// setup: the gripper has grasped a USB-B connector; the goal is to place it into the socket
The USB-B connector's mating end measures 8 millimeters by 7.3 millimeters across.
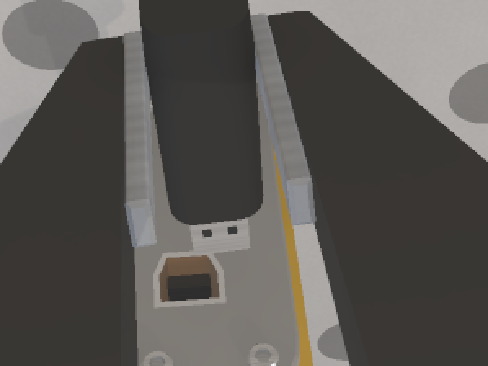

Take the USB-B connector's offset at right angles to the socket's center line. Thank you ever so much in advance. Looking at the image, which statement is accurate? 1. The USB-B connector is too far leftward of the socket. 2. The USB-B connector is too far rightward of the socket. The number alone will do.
2
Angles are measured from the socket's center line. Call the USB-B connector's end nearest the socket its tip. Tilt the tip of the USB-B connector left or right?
Left
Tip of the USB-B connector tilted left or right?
Right
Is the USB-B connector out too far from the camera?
Yes
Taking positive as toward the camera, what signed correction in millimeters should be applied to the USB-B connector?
+1.3 mm
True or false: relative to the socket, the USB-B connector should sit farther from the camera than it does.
False
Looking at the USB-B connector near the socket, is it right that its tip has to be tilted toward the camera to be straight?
Yes
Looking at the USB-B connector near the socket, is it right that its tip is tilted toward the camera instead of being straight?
No
